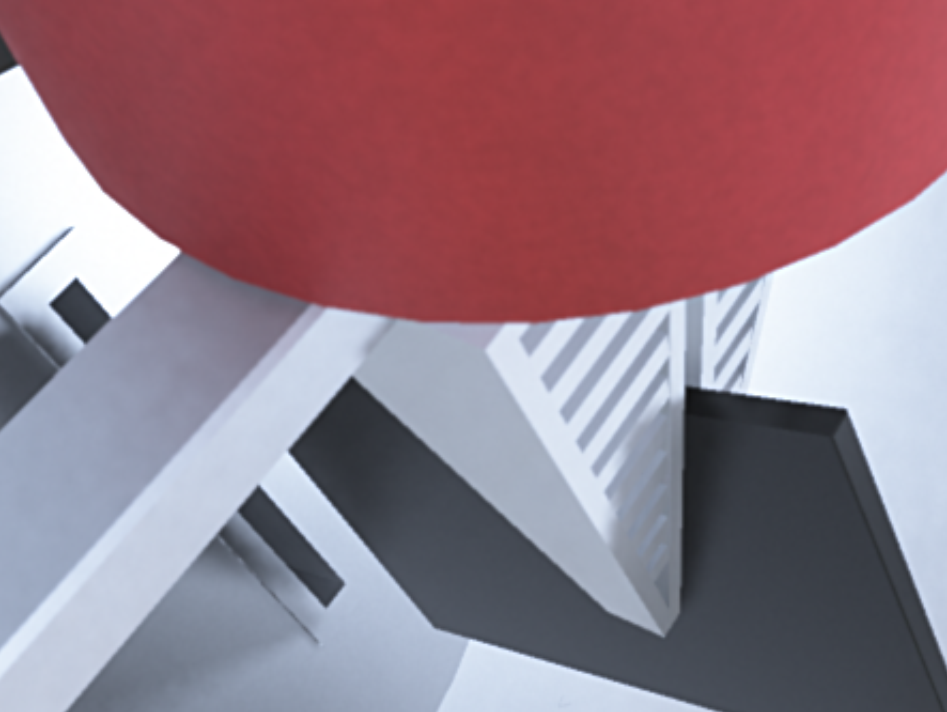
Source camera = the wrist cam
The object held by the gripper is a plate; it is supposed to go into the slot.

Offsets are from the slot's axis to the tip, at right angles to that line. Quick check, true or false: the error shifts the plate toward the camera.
False

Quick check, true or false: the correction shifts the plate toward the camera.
True
